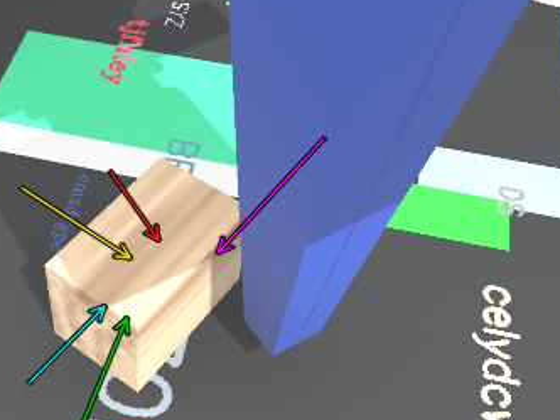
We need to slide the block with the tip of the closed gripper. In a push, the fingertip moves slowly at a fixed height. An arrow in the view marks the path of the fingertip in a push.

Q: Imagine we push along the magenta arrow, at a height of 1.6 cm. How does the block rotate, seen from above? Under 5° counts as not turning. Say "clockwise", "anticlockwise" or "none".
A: clockwise
